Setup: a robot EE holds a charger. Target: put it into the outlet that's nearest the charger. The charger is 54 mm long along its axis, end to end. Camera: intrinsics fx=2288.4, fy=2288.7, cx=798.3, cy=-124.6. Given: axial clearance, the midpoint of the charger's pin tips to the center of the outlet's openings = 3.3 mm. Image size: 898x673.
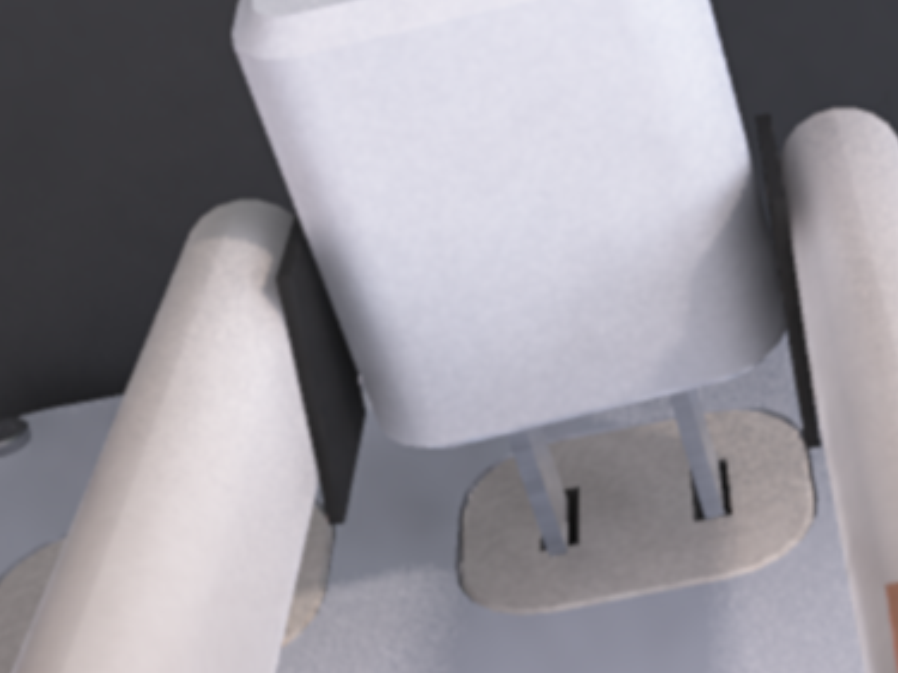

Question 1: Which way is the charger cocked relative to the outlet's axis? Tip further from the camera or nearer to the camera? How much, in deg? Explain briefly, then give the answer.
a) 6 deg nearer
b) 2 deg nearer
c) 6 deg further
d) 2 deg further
If it were straight, the charger would be seen about 55° from end-on
It's seen about 49° from end-on
Its back end leans 55 - 49 = 6° nearer to the camera, so its tip points further from the camera
Answer: c
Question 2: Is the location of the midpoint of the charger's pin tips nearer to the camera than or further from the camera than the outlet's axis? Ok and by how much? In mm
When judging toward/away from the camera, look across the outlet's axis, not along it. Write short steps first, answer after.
Tip at (636, 512), outlet at (635, 504)
Gap along the axis ≈ 3.3 mm
Pushed straight in, it lands at (643, 545)
Its miss has a component of 42.1 px nearer to the camera
Scale that way ≈ 7.25 px/mm
Offset = 42.1 / 7.25 = 5.8 mm
Answer: Nearer, 5.8 mm
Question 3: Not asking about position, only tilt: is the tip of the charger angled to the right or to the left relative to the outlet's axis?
Right
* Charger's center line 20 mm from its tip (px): (573, 318)
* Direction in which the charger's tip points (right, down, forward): [0.21, 0.87, 0.46]
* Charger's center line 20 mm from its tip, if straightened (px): (588, 297)
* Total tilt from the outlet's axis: 8 deg
